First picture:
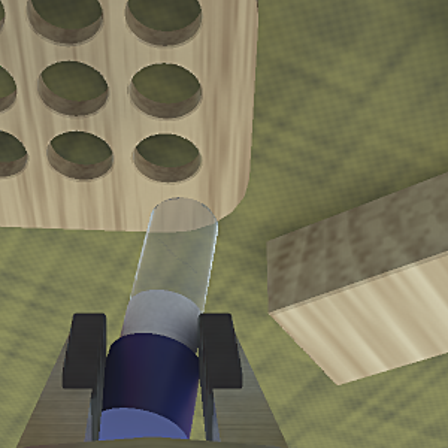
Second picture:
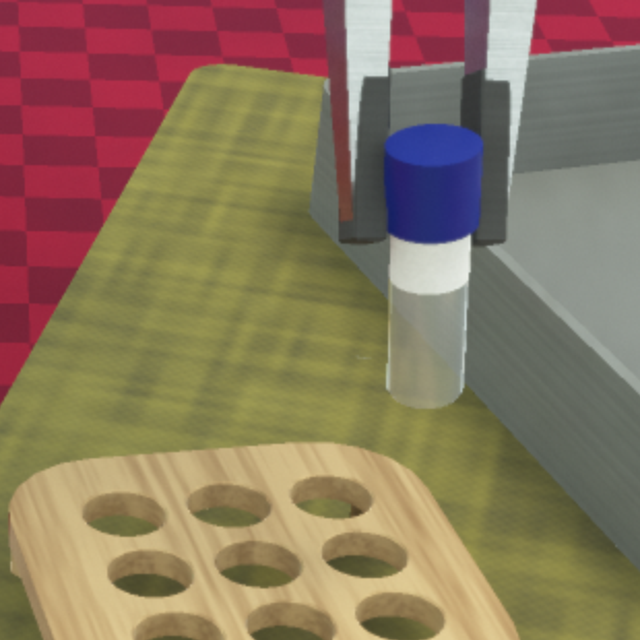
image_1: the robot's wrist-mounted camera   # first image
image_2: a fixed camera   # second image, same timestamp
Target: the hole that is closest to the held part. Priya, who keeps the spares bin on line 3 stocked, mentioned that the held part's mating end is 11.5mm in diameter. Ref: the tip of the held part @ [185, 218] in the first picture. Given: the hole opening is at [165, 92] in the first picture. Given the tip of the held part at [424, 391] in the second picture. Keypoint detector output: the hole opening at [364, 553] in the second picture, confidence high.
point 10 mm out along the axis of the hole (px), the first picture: [161, 128]
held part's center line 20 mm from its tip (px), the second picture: [429, 273]
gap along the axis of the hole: 30.3 mm
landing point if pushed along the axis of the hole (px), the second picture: [399, 557]
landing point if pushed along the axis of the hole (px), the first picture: [192, 101]
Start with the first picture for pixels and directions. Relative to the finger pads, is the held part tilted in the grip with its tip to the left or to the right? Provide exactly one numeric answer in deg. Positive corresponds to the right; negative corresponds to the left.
+10
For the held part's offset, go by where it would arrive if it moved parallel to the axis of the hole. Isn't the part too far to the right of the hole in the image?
Yes
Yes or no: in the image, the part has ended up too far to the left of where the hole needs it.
No
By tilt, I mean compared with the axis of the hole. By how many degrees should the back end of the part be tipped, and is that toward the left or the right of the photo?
6°, toward the right.
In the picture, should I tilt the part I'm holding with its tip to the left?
Yes
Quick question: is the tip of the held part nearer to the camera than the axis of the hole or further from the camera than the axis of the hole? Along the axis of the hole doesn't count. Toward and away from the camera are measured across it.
further
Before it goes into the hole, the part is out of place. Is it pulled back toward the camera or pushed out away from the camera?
Pushed out
